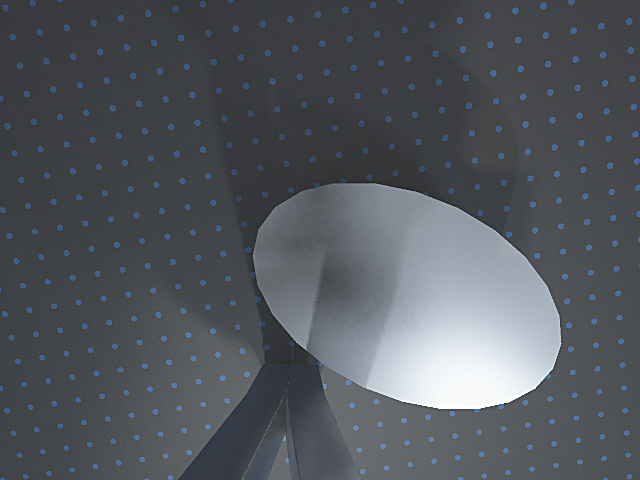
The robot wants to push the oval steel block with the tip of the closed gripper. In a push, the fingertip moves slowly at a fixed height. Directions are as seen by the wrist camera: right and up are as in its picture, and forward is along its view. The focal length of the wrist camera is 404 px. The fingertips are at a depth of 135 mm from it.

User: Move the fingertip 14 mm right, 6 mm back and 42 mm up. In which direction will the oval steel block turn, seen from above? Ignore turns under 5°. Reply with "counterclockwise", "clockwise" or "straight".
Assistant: clockwise
